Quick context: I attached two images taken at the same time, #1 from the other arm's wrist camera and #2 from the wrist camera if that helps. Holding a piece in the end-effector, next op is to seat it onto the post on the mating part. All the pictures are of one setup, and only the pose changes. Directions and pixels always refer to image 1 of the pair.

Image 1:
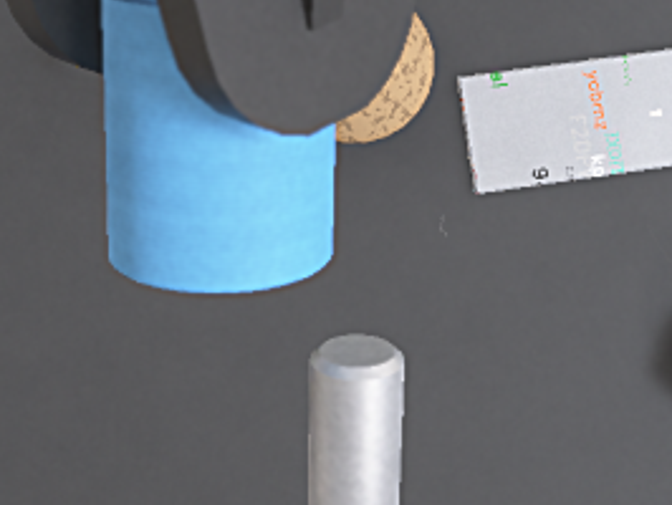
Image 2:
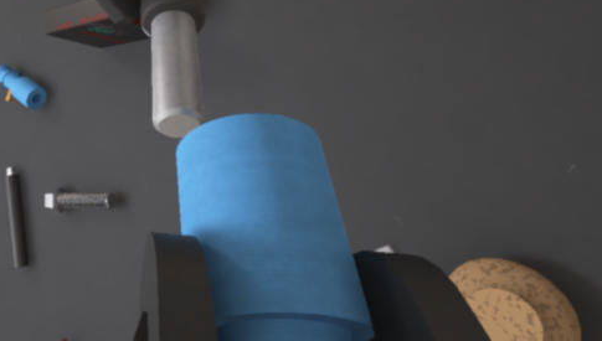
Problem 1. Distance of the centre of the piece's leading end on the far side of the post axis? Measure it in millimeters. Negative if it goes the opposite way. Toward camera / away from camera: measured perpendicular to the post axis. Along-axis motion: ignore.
-0.6
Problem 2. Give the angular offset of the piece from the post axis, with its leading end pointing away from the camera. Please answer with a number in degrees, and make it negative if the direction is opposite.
-1

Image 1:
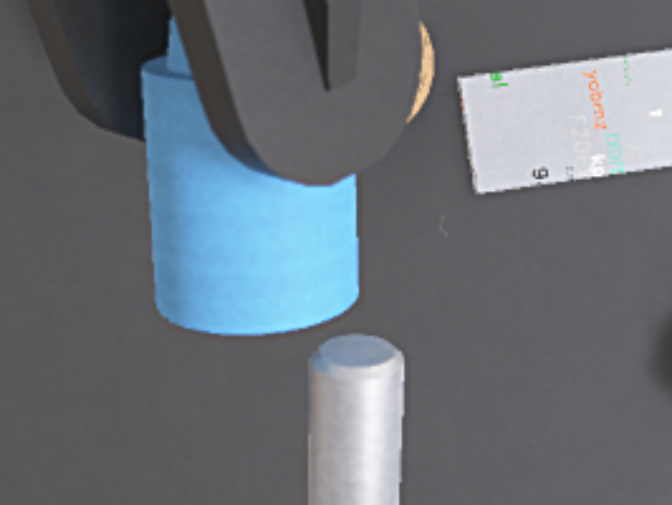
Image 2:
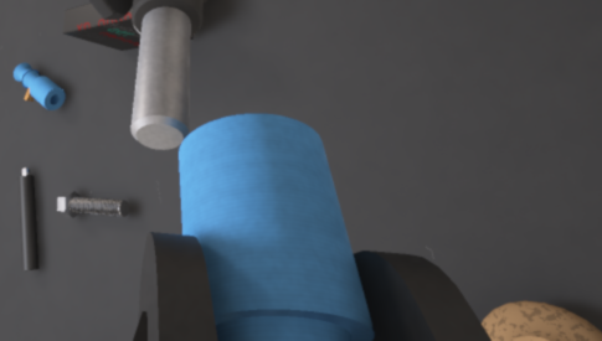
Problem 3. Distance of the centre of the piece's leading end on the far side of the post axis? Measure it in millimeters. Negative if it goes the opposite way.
+8.1
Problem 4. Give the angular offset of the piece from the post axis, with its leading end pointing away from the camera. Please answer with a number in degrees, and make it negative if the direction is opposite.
-3

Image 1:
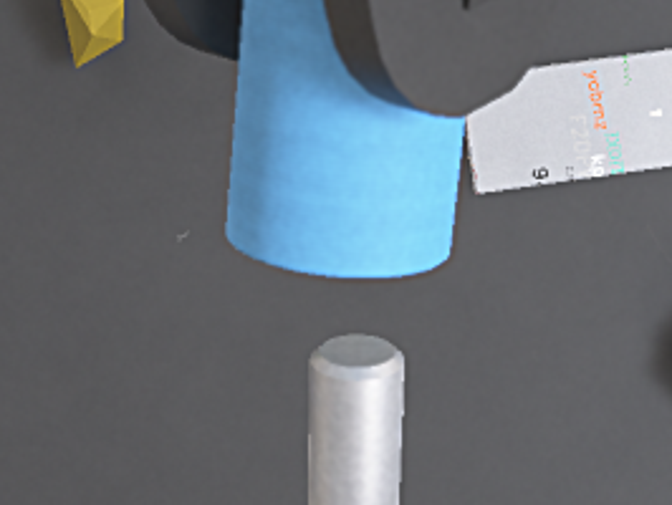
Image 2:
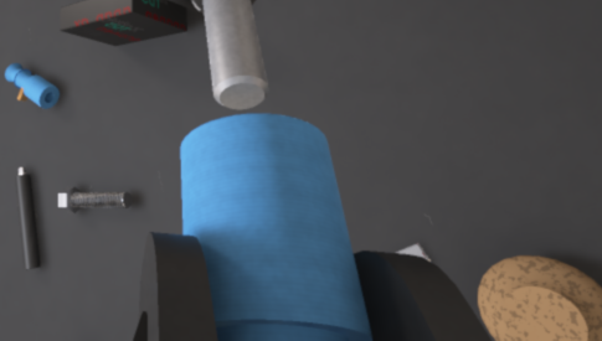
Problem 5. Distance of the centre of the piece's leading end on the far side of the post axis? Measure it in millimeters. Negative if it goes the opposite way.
-3.2
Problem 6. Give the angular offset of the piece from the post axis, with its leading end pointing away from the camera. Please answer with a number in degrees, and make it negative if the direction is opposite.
-3

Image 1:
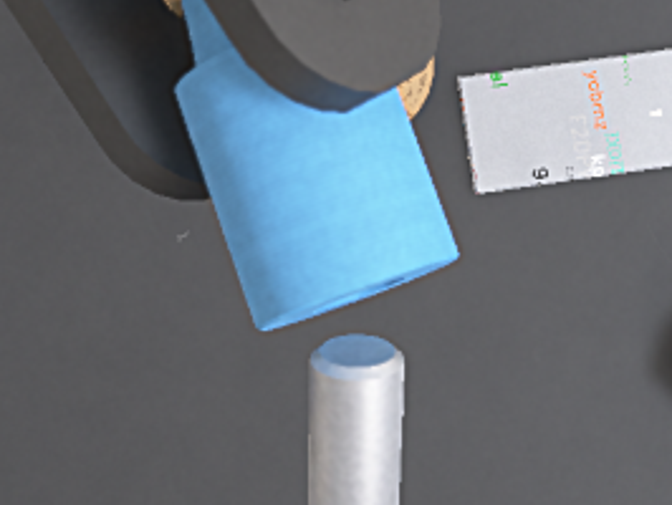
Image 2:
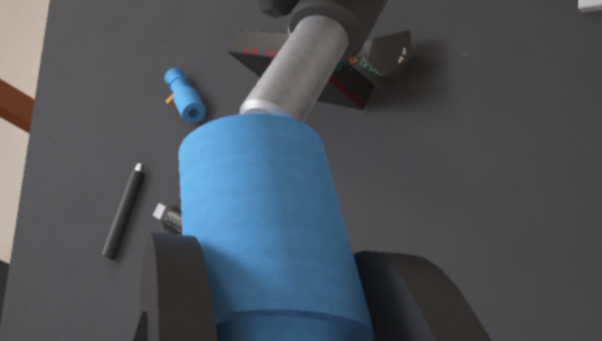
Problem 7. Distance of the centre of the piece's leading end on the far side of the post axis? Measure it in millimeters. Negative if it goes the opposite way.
0.0
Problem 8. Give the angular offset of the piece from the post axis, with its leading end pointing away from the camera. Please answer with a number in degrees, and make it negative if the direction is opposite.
-26
